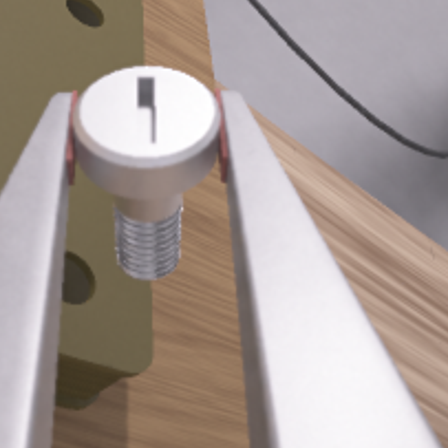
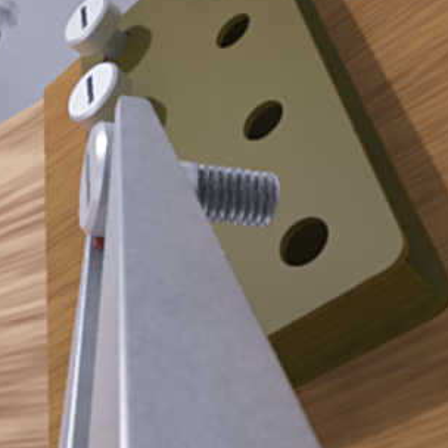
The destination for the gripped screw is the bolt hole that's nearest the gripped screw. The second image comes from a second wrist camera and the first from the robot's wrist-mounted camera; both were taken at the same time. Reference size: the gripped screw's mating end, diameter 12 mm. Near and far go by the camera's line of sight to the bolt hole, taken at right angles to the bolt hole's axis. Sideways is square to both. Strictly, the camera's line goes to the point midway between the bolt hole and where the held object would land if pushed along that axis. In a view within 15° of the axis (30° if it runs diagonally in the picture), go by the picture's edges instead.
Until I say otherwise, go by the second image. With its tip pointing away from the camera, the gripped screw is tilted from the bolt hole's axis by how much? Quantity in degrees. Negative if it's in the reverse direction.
-16

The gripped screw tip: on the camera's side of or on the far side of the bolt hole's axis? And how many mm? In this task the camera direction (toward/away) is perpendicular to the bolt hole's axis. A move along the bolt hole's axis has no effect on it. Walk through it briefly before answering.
The second image: tip at (269, 201), bolt hole at (303, 241)
The first image: tip at (148, 256), bolt hole at (68, 276)
Let g be the gap along the axis, d the offset away from the second image's camera, and s the offset downward in the second image
s ≈ -2.0 mm
In the second image it looks 10.7 mm out along the axis: 0.71 g + 0.7 d + 0.01 s = 10.7
In the first image it looks 7.3 mm across the axis (right is positive): -0.85 d - 0.53 s = 7.3
Solving: g = 22.3 mm, d = -7.3 mm
Answer: 7.3 mm to the camera's side

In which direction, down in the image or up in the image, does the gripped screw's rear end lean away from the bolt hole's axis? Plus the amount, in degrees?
31° down
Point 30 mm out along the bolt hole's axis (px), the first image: (150, 202)
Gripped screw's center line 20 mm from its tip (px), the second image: (177, 189)
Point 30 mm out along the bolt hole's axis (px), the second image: (224, 175)
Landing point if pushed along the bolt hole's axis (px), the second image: (327, 249)
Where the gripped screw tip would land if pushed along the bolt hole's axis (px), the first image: (87, 307)
